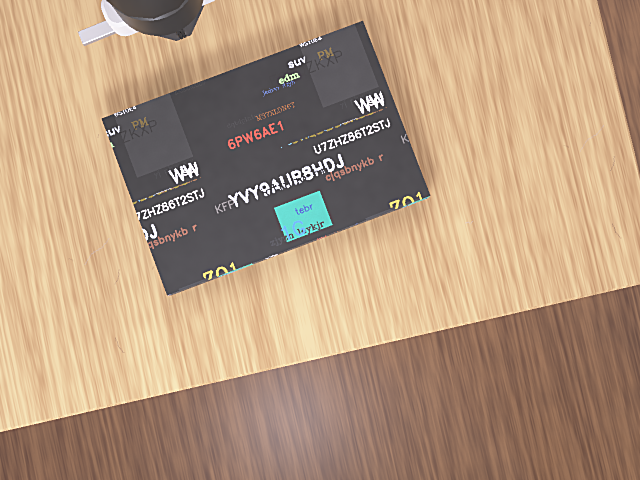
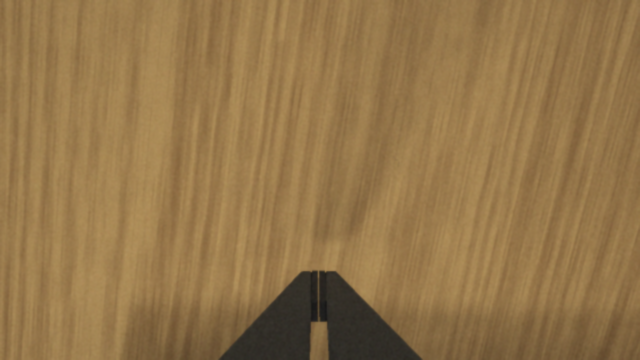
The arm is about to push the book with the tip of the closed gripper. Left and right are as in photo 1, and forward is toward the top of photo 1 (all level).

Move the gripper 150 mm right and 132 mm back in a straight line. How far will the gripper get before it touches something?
About 43 mm
